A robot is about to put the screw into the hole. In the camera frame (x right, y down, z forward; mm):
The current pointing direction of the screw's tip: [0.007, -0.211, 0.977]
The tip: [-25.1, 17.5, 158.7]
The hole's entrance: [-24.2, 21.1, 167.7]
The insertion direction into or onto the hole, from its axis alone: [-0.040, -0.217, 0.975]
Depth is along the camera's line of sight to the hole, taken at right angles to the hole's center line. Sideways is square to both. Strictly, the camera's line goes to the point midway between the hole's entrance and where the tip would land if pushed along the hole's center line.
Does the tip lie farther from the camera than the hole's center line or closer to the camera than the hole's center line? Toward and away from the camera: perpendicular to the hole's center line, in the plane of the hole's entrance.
Closer
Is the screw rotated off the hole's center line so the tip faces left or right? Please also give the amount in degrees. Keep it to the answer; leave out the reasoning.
Right, 3 degrees
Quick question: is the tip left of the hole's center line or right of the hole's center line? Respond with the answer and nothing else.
Left
